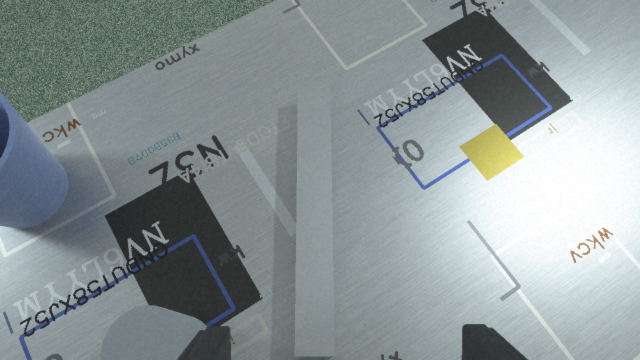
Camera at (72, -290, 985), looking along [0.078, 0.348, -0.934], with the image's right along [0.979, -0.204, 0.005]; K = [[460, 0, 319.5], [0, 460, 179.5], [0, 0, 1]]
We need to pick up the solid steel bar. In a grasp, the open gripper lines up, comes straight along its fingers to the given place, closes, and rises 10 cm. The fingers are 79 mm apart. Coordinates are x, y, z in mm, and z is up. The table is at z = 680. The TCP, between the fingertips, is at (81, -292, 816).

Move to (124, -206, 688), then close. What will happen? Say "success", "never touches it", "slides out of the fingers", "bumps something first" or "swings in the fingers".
bumps something first

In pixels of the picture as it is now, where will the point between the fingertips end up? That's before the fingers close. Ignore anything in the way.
(368, 208)

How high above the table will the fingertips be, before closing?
8 mm
